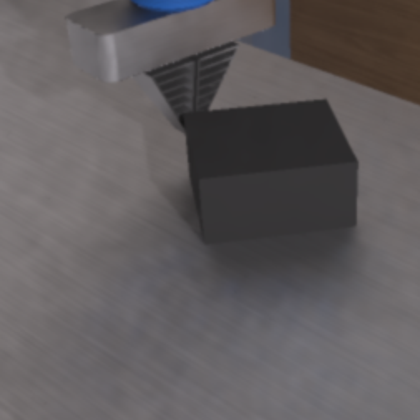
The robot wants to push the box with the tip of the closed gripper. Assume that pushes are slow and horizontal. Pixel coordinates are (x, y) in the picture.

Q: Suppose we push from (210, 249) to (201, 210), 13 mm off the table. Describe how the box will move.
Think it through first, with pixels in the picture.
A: In the picture, it goes mostly up.
The center of mass is at (268, 168). Projected to the push's height, it's at (268, 181).
The push's line passes left of the center of mass.
Pushing up, left of the center of mass, turns it clockwise.
Answer: It slides, and turns clockwise by about 25° (seen from above).
